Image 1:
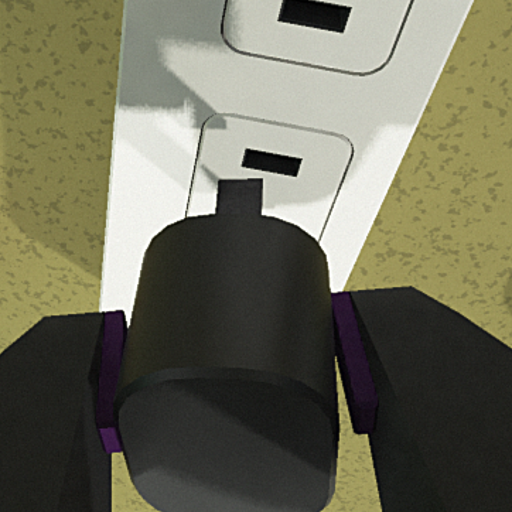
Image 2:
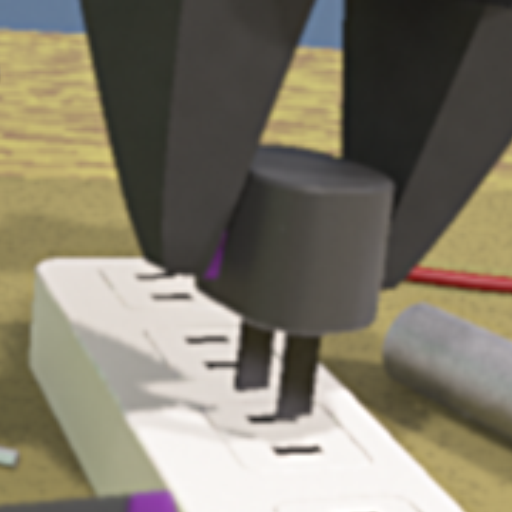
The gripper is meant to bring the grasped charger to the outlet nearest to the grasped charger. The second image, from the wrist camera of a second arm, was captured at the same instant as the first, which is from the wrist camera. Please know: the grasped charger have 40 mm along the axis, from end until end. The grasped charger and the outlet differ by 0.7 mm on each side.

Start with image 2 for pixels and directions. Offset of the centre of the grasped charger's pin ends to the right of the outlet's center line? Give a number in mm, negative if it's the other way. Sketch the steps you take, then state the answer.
Tip at (271, 403), outlet at (284, 434)
Gap along the axis ≈ 5.4 mm
Pushed straight in, it lands at (268, 434)
Its miss has a component of 15.9 px to the left
Scale that way ≈ 6.15 px/mm
Offset = 15.9 / 6.15 = 2.6 mm
Answer: -2.6

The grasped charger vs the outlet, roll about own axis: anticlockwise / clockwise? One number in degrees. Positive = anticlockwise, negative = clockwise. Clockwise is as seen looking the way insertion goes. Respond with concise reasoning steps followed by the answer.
Across its tip, its midline runs from (255, 405) to (288, 401)
Matched to the outlet, that would run from (253, 404) to (290, 403)
So it's rolled about 13° anticlockwise
Answer: 13

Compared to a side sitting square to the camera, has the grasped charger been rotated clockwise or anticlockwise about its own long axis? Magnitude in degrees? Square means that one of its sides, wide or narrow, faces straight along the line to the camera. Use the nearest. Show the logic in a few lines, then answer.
Across its tip, its midline runs from (255, 405) to (288, 401)
Square to the camera, that would run from (252, 401) to (291, 405)
So it's rolled about 35° anticlockwise
Answer: anticlockwise, 35°

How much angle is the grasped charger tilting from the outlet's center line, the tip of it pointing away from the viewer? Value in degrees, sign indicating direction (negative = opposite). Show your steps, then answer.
Tip at (271, 403)
30 mm back along its center line: (292, 224)
If it were straight, that would be at (291, 225)
The difference has a component of 1.9 px away from the viewer
At about 1.72 px/mm, that's 1.9 / 1.72 = 1.1 mm
Its rear end leans asin(1.1 / 30) = 2° that way, so its tip points toward the viewer
Answer: -2
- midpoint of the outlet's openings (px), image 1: (262, 193)
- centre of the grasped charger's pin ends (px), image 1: (242, 214)
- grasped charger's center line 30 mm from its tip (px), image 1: (232, 386)
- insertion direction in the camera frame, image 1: [0.12, -0.68, 0.73]
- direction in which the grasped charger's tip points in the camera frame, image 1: [0.10, -0.66, 0.75]
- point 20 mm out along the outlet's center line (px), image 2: (297, 318)
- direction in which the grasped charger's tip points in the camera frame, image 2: [-0.12, 0.96, 0.25]
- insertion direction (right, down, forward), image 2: [-0.11, 0.95, 0.28]
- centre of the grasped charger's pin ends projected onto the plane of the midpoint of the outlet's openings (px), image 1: (245, 189)
